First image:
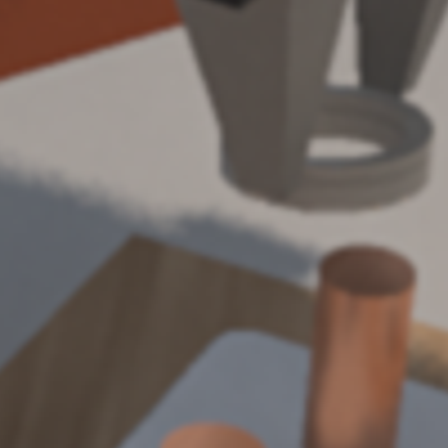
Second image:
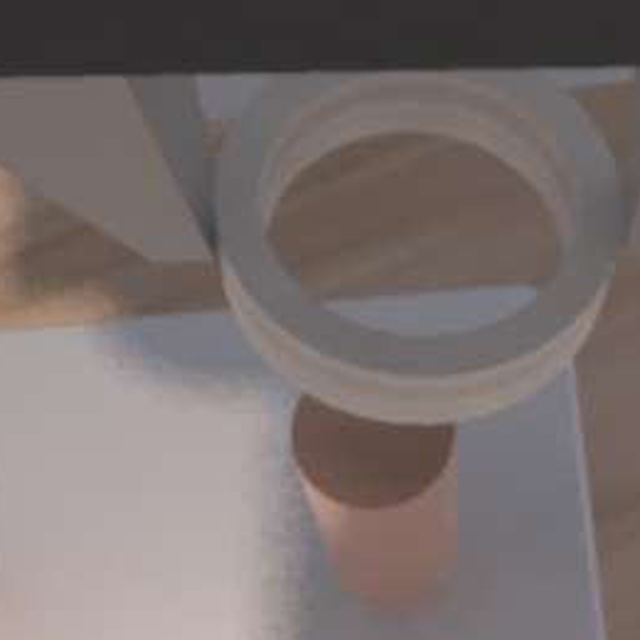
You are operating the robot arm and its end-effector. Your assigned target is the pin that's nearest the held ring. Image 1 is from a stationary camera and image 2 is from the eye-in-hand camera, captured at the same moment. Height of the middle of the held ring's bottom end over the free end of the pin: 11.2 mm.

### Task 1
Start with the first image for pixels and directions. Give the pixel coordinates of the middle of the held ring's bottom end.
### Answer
(324, 170)
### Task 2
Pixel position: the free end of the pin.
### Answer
(367, 270)
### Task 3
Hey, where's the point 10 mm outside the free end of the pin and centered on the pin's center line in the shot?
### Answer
(374, 212)
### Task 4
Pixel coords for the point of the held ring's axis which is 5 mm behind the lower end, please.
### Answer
(326, 138)
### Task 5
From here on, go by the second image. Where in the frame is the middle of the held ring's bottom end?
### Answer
(414, 255)
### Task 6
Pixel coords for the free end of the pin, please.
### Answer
(372, 431)
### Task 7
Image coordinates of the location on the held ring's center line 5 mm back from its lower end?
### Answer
(418, 215)
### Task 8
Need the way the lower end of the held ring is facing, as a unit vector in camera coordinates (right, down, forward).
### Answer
[-0.06, 0.32, 0.94]
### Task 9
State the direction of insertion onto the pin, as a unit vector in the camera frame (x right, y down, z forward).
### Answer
[0.04, 0.23, 0.97]
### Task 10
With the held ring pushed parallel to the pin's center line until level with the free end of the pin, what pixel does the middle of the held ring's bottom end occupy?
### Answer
(419, 320)
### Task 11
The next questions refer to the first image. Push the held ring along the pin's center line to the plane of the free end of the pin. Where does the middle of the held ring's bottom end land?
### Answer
(318, 235)
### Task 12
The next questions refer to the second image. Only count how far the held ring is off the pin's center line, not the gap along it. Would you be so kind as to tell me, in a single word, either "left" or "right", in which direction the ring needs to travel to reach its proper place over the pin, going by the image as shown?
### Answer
left
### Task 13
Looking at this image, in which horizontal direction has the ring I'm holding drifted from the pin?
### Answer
To the right.
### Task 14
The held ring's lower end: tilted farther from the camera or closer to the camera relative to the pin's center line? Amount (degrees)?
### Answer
5° closer
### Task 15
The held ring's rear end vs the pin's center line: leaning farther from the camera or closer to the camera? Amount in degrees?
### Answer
5° farther
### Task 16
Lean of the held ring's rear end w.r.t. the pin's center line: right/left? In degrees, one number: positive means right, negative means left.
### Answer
6
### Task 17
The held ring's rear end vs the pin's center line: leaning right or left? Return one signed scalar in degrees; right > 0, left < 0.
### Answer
6
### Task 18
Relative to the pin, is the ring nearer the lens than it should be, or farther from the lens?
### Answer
Farther
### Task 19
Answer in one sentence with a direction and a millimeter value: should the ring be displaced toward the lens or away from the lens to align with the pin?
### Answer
It should be displaced 9.9 mm toward the lens.
